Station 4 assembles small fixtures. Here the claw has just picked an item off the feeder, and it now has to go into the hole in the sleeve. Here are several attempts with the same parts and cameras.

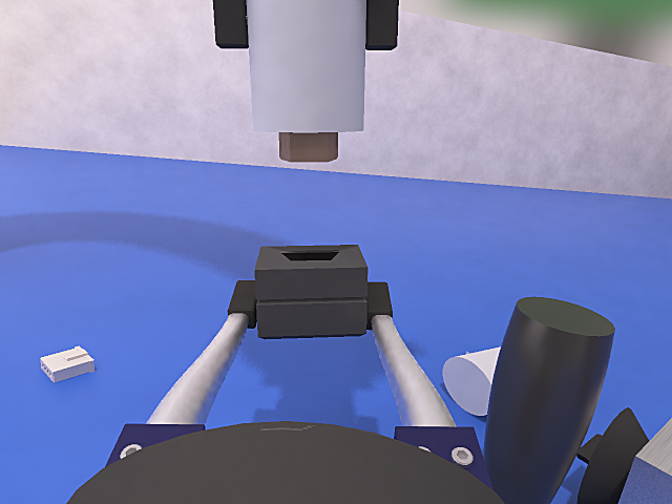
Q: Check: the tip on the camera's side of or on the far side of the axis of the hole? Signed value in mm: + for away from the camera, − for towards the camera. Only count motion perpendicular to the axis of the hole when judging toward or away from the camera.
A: 0
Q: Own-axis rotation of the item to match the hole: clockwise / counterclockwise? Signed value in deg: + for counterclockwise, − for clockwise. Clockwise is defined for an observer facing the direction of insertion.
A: 0
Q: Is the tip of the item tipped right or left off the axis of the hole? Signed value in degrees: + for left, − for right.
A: 0
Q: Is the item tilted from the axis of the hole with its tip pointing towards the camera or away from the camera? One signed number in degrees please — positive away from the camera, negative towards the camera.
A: 0
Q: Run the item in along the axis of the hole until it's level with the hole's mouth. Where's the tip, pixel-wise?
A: [310, 255]
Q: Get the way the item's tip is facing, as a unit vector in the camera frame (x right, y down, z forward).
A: [0.00, 0.96, 0.29]

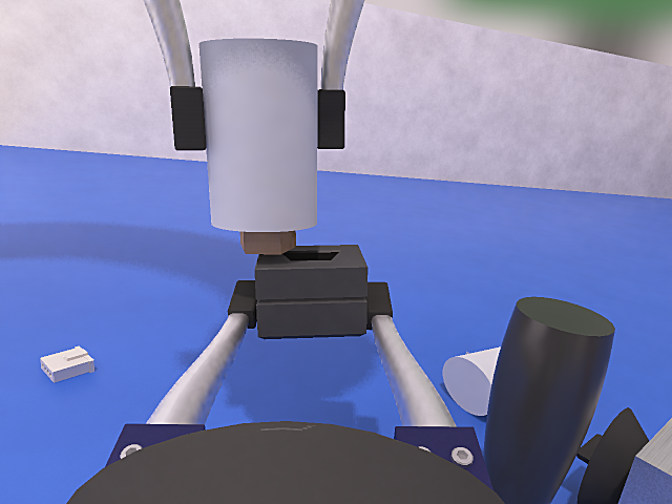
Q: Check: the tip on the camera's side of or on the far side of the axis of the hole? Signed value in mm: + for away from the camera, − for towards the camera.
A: 0
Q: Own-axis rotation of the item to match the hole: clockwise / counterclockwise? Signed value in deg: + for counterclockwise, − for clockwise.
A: 8
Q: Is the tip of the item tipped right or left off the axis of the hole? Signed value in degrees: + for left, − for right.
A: 1
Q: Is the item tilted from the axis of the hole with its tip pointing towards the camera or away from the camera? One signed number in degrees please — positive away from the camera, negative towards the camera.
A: -1
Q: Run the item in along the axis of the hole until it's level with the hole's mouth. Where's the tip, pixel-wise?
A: [265, 256]
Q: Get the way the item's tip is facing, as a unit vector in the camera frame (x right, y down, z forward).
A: [-0.01, 0.96, 0.27]

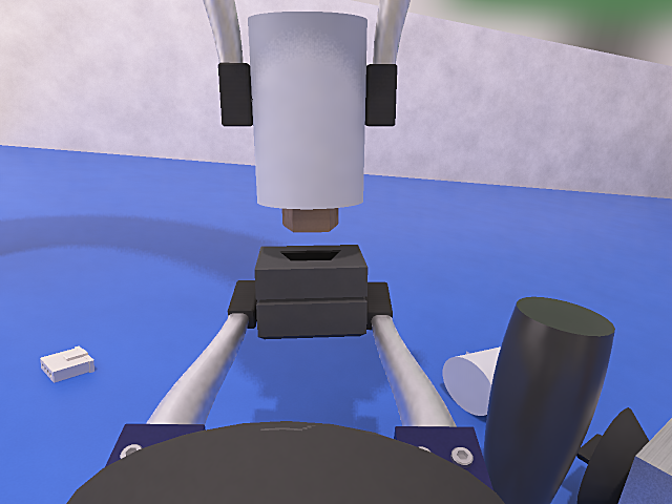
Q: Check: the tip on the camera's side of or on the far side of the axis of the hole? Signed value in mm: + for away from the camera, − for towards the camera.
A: 0
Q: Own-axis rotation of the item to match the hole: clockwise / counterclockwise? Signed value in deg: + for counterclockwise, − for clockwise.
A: 0
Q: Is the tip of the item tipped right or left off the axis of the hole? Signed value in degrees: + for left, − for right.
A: 0
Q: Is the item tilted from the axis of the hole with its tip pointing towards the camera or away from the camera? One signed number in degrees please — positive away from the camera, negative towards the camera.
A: 0
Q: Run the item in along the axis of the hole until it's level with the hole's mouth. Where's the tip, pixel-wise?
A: [311, 255]
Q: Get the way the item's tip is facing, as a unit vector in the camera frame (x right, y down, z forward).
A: [0.00, 0.96, 0.29]

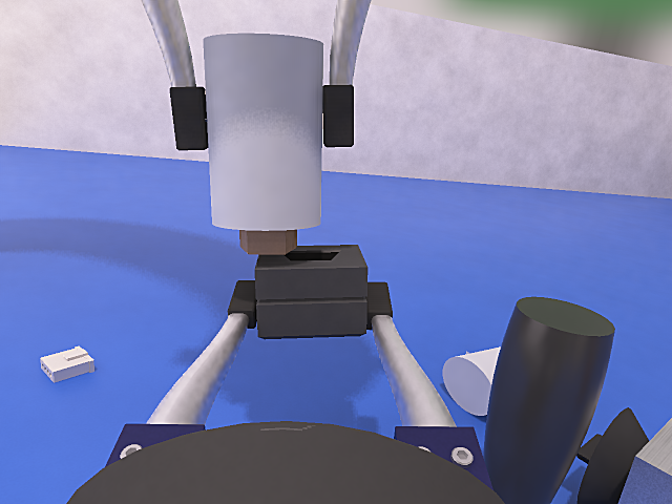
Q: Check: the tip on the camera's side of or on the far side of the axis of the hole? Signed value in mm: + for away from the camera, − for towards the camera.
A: -3
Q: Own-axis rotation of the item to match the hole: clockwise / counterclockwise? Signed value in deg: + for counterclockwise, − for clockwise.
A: 1
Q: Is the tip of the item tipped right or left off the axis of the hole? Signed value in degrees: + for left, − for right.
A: 1
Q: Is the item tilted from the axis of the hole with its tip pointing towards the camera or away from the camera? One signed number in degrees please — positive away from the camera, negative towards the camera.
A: -3
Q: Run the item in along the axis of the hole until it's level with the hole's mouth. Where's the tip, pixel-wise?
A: [268, 259]
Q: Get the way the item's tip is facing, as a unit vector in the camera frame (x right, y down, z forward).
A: [-0.02, 0.97, 0.24]

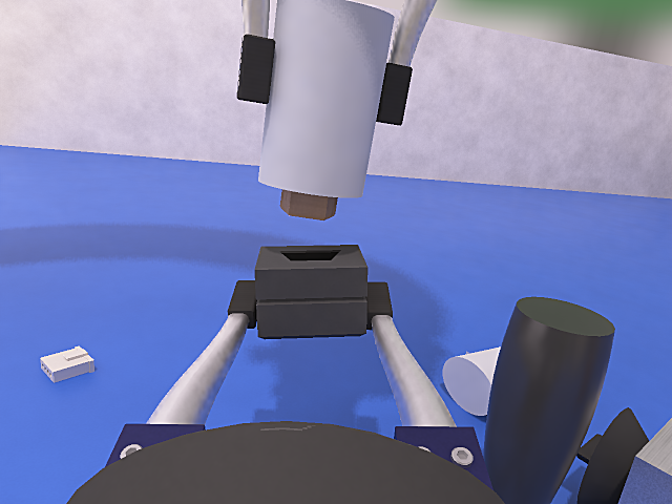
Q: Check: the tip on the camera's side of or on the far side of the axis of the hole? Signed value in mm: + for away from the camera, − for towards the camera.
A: 2
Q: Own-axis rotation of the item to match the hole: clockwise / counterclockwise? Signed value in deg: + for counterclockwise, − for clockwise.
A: 3
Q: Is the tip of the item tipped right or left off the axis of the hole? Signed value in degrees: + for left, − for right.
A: 9
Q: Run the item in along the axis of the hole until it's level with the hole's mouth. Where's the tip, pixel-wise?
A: [307, 253]
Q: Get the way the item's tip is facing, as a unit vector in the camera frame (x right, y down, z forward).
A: [-0.15, 0.95, 0.28]

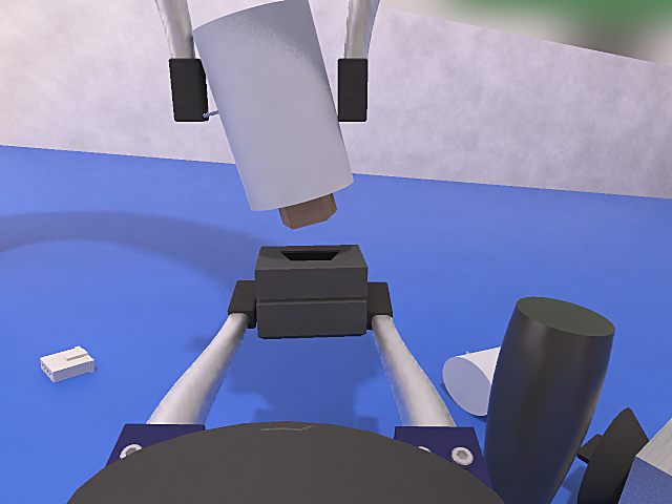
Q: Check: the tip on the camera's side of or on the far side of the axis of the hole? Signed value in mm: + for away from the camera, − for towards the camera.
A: 0
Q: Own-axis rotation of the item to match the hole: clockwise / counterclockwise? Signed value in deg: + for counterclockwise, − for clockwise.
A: 3
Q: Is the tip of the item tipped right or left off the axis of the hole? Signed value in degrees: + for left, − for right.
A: -15
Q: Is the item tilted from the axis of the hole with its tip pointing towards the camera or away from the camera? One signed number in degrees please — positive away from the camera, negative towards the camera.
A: 1
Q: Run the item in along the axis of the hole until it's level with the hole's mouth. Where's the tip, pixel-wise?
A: [310, 255]
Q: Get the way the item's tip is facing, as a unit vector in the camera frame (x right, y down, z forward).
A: [0.26, 0.92, 0.31]

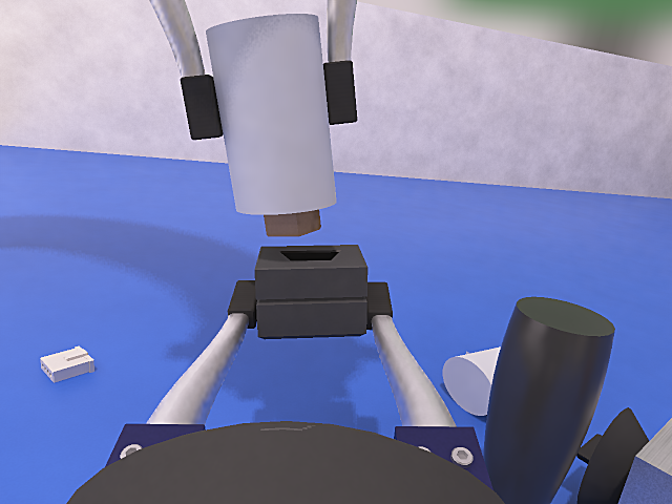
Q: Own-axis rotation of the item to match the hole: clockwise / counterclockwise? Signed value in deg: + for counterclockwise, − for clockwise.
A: 27
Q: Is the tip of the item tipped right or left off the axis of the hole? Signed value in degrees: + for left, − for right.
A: -6
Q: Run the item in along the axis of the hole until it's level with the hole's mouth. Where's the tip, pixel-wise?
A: [290, 255]
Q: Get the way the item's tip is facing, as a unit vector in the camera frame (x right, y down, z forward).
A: [0.10, 0.95, 0.29]

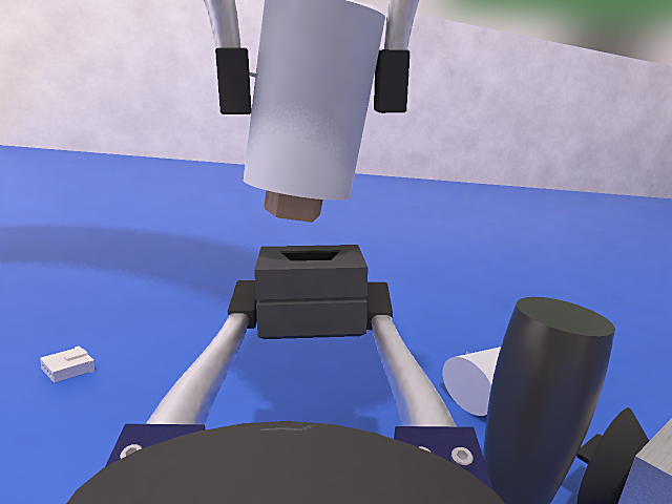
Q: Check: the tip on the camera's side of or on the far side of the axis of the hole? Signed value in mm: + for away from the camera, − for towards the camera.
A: -1
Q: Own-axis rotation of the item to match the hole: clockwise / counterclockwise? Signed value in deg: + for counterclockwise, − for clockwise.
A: -5
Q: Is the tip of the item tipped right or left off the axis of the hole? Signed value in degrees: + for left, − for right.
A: 10
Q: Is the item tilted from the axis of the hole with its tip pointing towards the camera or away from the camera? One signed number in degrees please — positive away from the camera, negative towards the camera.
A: 1
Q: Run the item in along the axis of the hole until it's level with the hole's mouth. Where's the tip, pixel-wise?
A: [294, 256]
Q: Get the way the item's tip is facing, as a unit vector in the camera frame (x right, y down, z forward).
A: [-0.18, 0.94, 0.29]
